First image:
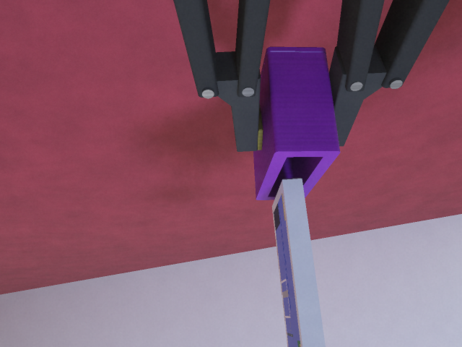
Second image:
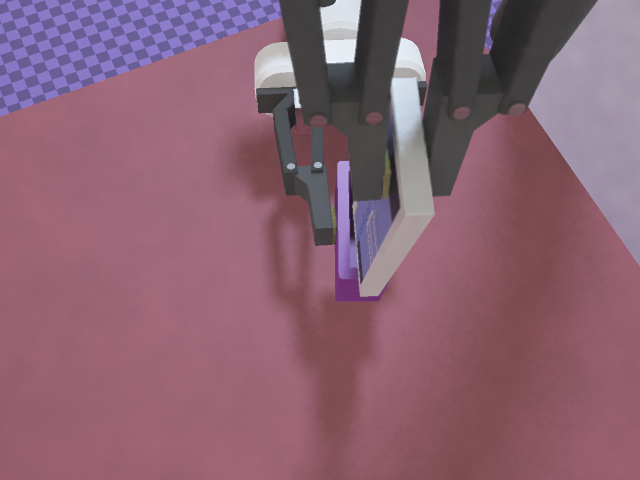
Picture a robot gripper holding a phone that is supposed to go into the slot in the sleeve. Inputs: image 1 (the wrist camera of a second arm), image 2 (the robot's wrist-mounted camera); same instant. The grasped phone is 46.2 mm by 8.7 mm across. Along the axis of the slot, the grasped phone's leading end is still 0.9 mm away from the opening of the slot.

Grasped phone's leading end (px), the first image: (285, 193)
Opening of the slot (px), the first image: (291, 179)
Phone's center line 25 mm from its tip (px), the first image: (291, 244)
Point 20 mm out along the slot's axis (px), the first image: (295, 223)
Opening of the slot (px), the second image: (363, 217)
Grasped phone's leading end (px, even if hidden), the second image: (364, 249)
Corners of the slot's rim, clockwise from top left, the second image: (348, 170), (376, 170), (379, 267), (350, 267)
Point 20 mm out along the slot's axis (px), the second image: (367, 202)
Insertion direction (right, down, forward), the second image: [-0.01, 0.34, 0.94]
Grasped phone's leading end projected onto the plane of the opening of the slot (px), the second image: (364, 250)
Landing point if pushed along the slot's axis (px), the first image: (285, 191)
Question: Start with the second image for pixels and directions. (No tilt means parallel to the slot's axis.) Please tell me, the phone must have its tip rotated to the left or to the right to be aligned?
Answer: To the right.
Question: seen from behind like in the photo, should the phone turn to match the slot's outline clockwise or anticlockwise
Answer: clockwise
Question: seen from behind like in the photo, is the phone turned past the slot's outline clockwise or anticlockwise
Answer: anticlockwise
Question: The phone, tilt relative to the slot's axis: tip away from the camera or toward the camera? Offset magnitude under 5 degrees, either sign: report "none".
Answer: none
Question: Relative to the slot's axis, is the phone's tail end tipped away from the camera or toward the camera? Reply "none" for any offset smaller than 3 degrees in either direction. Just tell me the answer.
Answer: none
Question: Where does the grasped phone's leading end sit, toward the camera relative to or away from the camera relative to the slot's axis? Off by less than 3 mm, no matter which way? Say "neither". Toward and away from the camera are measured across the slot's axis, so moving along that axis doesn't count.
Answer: Toward
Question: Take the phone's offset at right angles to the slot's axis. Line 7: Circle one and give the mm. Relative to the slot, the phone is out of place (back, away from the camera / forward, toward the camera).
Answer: Forward, toward the camera, 16.6 mm
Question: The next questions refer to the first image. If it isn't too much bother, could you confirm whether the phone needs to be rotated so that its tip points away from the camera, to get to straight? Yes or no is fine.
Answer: Yes
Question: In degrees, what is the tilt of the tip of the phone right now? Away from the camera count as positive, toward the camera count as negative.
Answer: -2°
